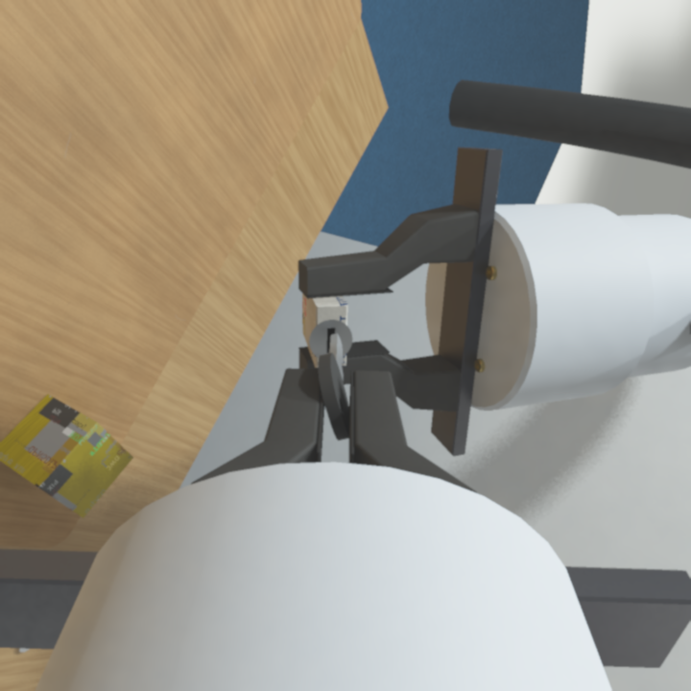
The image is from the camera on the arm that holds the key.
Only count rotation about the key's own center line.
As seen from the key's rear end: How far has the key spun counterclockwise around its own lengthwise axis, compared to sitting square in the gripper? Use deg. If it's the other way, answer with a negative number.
17

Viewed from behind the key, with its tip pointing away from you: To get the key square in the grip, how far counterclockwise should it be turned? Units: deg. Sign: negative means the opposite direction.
-17

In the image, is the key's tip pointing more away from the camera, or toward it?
Away
